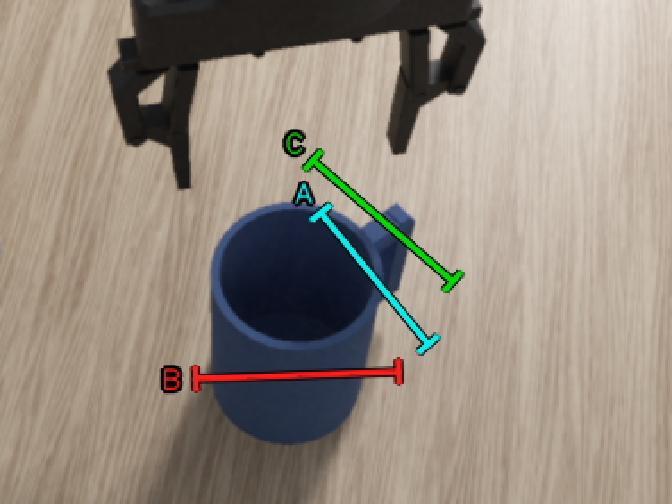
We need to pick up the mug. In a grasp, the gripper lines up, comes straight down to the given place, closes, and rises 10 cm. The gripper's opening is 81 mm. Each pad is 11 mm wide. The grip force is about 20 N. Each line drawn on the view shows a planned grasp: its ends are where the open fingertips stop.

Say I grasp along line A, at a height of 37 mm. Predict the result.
It's held firmly, and lifts cleanly.
